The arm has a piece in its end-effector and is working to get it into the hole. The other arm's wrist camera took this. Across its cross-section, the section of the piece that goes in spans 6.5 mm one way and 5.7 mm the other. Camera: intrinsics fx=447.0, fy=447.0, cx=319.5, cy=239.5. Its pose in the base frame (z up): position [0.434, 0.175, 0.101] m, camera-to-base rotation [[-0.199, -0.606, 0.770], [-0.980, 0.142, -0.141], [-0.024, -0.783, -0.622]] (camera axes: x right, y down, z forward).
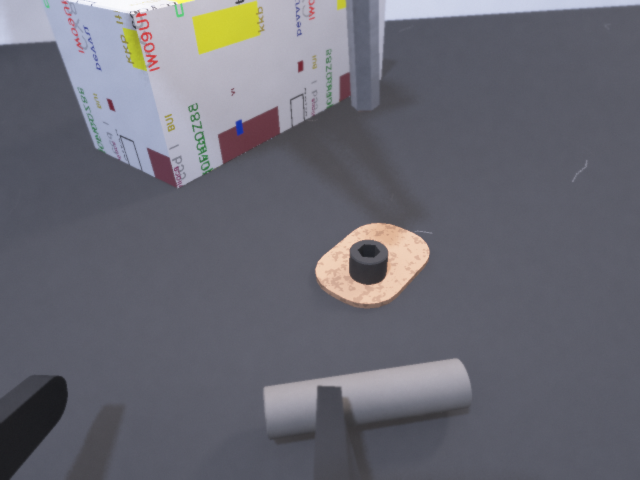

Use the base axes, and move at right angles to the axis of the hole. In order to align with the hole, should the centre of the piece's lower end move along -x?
No
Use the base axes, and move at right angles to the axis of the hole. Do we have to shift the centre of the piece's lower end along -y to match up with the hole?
Yes
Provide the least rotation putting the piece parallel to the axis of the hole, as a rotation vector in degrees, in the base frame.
[5, 4, 0]
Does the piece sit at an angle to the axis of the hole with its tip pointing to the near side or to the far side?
Far side
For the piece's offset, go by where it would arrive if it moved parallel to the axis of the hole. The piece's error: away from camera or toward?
Toward the camera.
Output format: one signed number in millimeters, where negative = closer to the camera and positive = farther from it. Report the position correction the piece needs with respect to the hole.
7.0
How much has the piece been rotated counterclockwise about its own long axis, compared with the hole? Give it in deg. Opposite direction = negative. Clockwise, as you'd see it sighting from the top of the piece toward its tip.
0
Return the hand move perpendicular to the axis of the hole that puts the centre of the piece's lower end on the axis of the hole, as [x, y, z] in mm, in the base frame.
[5.8, -4.8, 0.0]
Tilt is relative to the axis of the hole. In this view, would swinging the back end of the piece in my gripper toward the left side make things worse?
Yes
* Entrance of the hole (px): (368, 250)
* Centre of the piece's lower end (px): (365, 106)
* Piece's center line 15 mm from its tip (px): (363, 39)
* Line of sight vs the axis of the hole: 50°
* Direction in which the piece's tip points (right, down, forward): [0.10, 0.72, 0.68]
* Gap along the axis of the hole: 49.4 mm
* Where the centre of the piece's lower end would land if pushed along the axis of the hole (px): (359, 265)
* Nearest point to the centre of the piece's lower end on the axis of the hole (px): (377, 95)
